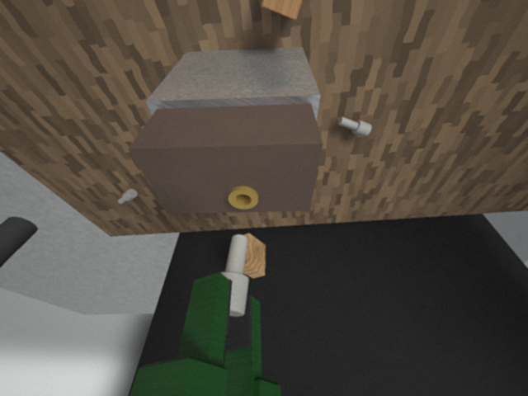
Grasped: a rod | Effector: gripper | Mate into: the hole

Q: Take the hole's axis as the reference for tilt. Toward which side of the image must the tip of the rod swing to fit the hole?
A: Left
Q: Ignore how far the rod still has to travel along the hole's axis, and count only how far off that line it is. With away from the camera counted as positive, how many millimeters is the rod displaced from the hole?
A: 1.6 mm
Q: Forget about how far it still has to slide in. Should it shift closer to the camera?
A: Yes
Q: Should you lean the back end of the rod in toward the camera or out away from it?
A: toward
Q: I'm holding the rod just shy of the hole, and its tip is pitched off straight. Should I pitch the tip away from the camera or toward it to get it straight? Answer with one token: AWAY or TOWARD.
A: AWAY
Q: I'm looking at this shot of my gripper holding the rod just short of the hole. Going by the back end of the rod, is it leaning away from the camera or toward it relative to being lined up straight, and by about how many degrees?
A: Away from the camera, 4°
